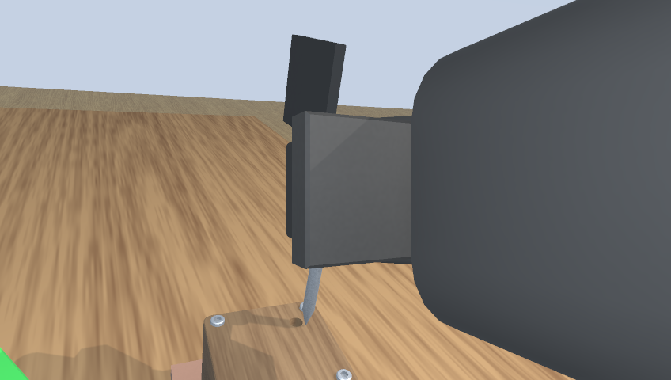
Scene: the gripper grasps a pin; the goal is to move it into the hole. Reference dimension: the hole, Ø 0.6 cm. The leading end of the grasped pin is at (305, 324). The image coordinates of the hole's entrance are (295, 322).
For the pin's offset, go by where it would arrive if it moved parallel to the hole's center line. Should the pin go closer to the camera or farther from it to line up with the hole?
Farther
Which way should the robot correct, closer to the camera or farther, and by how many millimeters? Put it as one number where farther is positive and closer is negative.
+2 mm
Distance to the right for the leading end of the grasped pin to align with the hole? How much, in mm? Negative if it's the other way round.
-4
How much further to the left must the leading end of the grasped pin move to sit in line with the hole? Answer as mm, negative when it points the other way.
4
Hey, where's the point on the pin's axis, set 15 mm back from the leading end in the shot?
(310, 295)
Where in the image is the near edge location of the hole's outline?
(295, 326)
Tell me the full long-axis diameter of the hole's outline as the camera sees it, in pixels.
13
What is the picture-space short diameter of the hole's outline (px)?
9
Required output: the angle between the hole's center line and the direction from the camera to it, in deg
51
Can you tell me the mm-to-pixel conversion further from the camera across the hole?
1.5
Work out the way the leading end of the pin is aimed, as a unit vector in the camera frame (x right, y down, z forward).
[-0.18, 0.92, 0.34]
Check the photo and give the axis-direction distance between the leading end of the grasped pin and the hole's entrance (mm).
1
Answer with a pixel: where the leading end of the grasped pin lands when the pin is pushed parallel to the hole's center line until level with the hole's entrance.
(305, 326)
